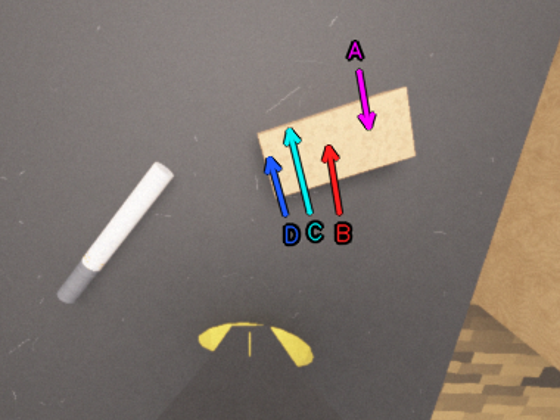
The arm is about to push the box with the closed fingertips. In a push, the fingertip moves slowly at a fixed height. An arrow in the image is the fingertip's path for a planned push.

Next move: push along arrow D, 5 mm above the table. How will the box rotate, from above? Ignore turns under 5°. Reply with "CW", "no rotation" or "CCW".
CW
